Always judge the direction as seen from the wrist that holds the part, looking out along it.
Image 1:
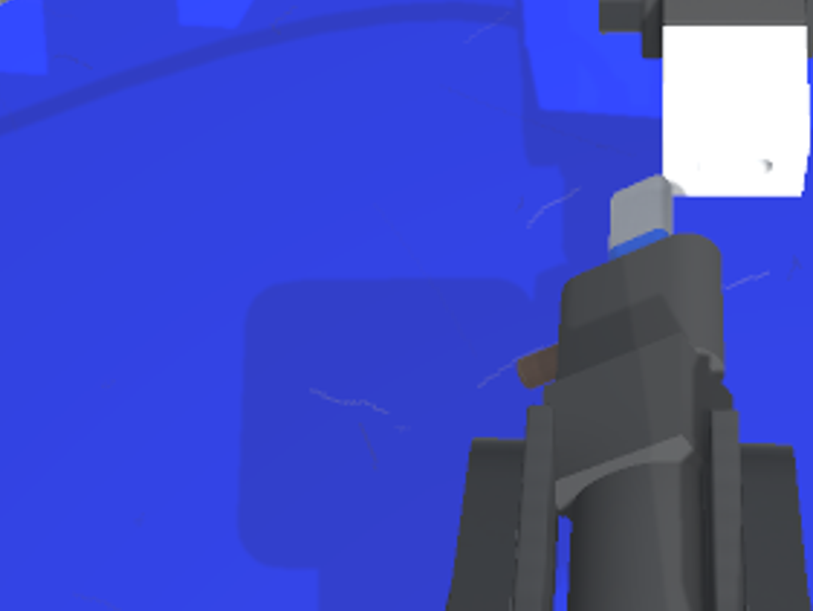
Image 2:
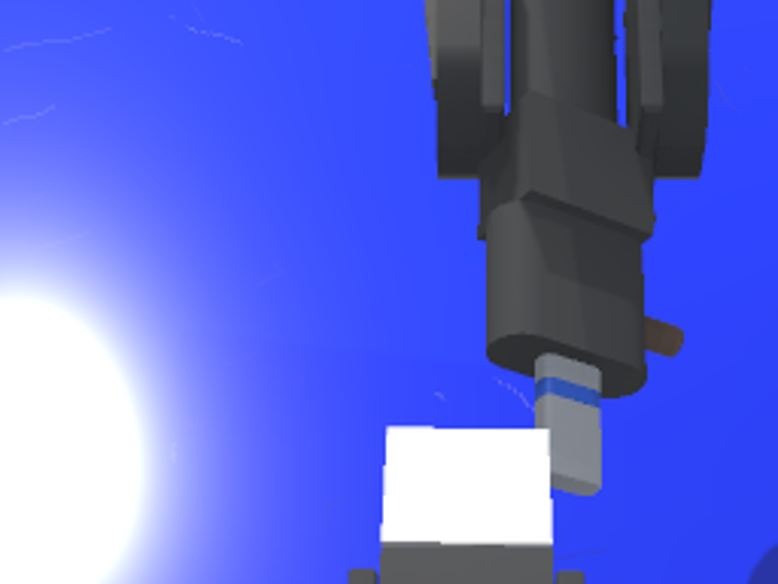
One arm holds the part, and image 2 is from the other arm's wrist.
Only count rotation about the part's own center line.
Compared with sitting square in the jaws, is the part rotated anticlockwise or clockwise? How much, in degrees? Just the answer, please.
Anticlockwise, 31°

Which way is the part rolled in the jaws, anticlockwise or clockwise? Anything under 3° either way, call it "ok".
Anticlockwise

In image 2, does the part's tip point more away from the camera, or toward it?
Toward
